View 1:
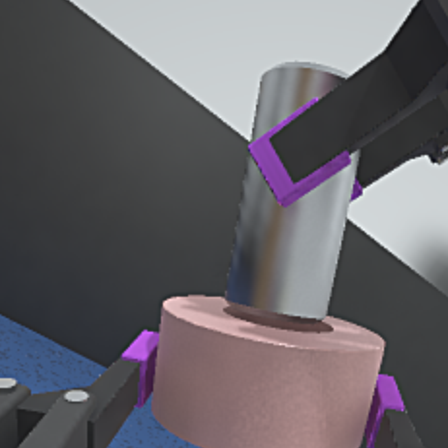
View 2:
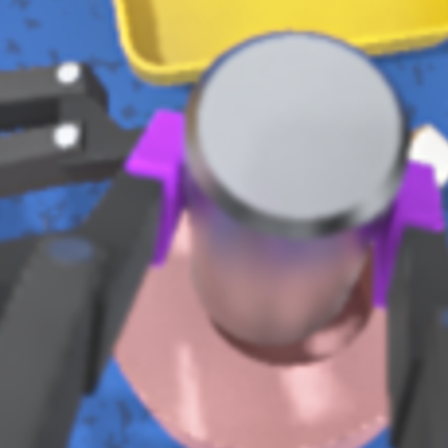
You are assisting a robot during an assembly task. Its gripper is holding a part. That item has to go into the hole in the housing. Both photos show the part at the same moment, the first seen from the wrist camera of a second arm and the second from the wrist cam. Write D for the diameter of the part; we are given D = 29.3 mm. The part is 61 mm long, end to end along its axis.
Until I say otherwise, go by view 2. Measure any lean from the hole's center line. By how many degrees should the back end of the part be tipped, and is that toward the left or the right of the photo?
4°, toward the left.

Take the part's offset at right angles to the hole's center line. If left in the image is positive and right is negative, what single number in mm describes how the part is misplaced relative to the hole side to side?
+3.3 mm

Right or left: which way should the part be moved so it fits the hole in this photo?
right

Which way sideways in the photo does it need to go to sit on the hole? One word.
right

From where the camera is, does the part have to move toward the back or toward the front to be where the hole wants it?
front
